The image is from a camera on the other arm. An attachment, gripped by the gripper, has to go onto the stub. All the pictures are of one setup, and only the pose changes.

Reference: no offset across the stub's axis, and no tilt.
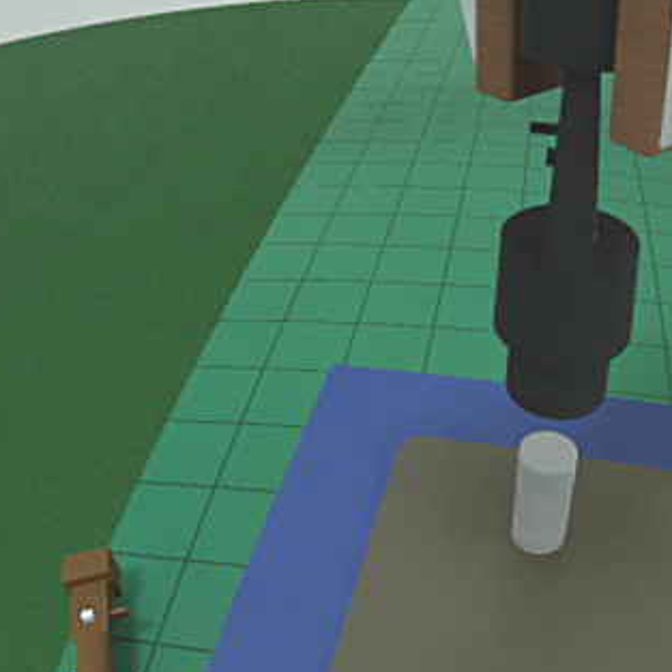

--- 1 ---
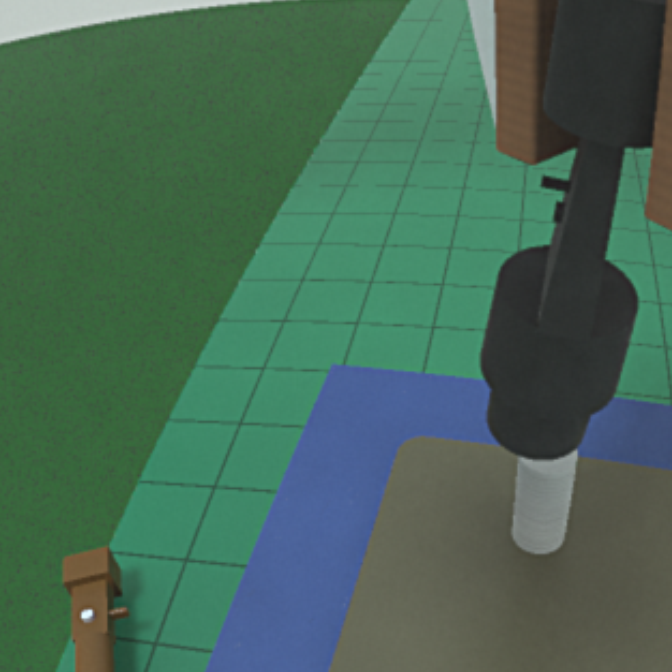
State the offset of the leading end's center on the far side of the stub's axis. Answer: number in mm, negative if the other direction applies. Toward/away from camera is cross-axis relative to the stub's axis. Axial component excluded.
-5

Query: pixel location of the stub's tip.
(548, 452)

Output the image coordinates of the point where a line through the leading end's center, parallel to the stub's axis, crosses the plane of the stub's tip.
(531, 469)

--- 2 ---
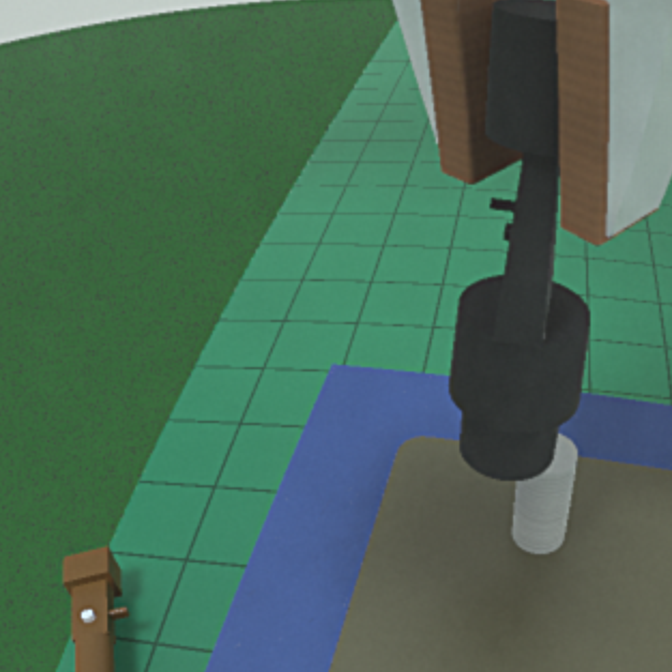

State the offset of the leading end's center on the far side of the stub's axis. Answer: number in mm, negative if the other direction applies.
-4

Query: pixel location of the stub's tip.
(548, 452)

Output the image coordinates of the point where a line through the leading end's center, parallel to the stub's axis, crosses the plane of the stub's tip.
(505, 462)

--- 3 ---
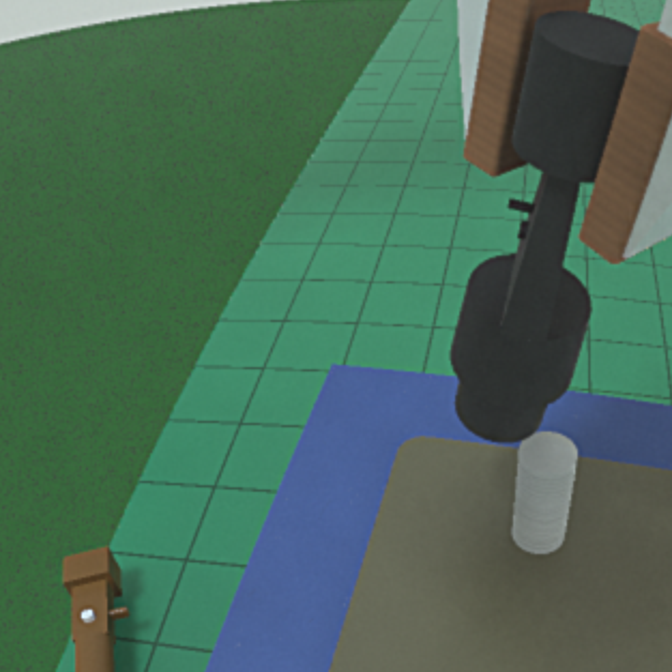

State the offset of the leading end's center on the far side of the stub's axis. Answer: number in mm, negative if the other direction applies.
9

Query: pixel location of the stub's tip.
(548, 452)

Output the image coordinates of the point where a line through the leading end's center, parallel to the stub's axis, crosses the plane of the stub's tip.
(498, 416)

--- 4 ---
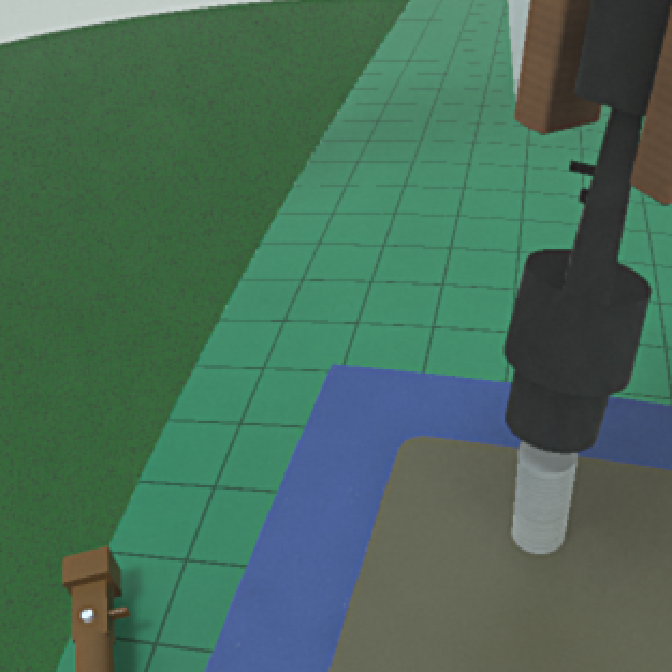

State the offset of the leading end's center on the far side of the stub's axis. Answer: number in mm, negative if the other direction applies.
0

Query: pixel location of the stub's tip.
(548, 452)

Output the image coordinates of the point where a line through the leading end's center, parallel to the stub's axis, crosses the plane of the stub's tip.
(547, 452)
